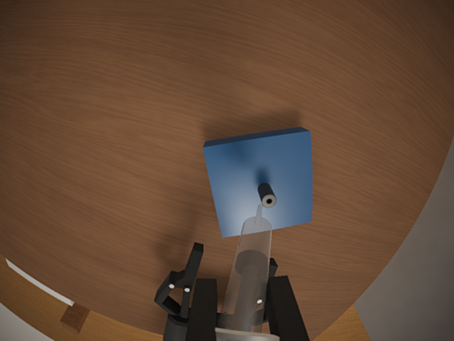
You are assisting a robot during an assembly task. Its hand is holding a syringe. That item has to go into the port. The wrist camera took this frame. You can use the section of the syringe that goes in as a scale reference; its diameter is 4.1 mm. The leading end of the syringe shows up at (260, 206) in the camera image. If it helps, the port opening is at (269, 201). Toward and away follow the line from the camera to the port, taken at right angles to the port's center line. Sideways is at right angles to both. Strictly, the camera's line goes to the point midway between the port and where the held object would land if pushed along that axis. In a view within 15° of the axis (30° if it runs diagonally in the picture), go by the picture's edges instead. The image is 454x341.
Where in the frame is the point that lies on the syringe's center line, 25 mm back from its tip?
(256, 231)
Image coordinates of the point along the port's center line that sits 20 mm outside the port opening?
(275, 216)
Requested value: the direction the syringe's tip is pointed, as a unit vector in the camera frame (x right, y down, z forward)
[0.21, -0.45, 0.87]
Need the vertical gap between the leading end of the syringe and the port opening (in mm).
7.8
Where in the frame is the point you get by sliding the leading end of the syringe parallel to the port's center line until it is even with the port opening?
(258, 200)
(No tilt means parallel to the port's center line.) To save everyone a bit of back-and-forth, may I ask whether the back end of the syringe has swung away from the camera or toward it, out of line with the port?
Away
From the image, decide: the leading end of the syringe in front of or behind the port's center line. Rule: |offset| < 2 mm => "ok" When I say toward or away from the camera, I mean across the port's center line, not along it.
In front
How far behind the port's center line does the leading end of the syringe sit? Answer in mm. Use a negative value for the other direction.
-3.5
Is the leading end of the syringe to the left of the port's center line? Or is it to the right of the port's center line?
Left
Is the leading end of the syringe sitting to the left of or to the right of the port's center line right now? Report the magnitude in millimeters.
7.1 mm left
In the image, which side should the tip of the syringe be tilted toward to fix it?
Left
